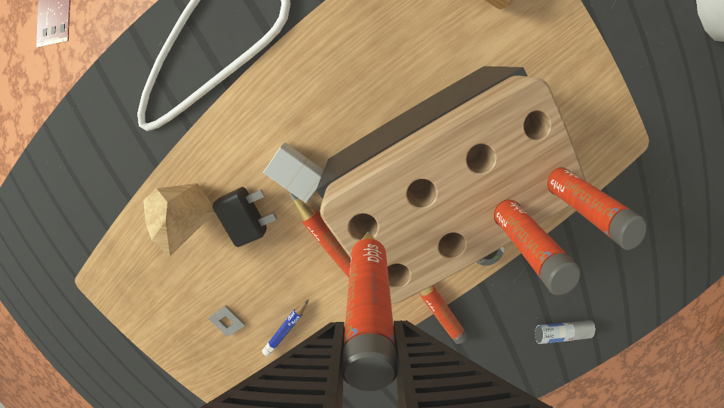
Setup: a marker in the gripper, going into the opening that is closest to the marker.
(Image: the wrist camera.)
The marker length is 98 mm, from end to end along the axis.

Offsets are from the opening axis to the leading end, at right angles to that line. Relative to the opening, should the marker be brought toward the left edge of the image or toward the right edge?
It should be brought toward the left edge.
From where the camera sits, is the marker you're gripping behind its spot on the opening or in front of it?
In front
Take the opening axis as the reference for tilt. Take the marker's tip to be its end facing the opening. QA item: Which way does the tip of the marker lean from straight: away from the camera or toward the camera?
The tip leans 2° away from the camera.
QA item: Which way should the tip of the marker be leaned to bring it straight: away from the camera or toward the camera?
The tip should be leaned 2° toward the camera.
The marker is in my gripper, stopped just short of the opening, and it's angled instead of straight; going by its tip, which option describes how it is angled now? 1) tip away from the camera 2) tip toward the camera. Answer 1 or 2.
1
